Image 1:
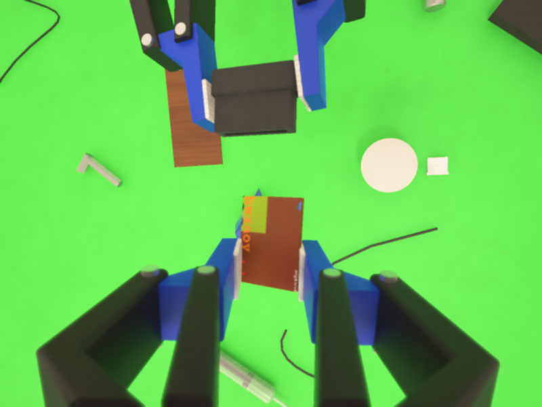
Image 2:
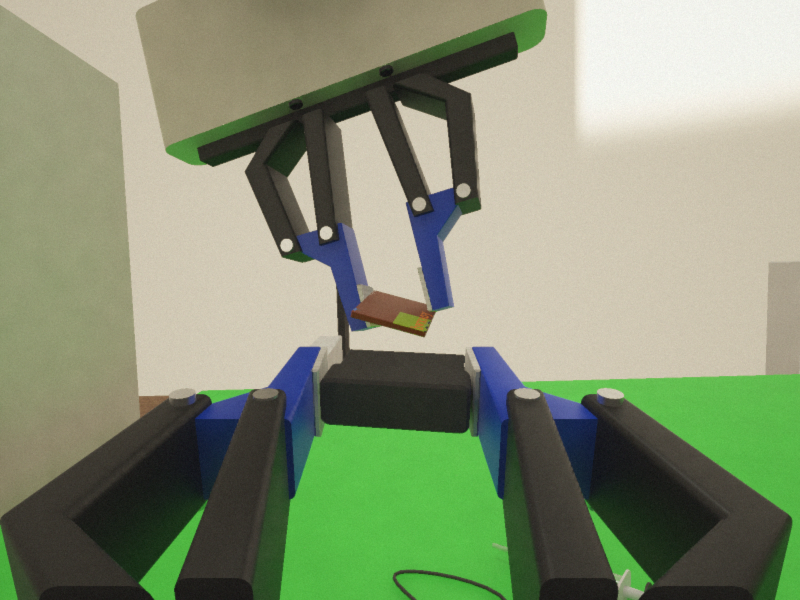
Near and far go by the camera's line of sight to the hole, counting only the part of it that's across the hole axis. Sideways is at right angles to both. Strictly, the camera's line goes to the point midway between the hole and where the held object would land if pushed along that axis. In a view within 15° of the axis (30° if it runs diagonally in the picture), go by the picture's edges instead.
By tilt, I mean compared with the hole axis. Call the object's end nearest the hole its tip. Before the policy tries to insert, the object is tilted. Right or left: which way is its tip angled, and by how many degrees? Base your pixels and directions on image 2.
Left, 3 degrees

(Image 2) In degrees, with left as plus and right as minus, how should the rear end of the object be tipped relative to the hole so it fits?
+3°

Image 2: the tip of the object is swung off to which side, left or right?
left

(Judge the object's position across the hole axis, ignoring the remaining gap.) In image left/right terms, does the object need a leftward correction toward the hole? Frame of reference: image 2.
No
